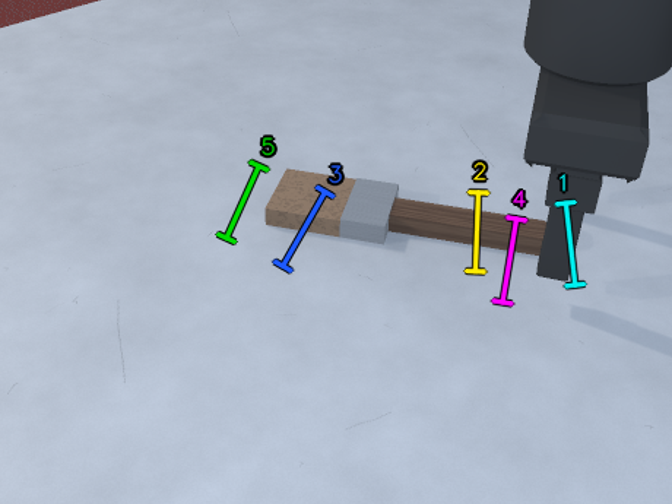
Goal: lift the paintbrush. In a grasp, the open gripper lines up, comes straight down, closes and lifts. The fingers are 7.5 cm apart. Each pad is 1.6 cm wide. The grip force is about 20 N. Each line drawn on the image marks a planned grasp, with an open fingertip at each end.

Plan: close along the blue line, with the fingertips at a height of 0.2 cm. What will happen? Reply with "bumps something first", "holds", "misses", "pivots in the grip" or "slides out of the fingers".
bumps something first
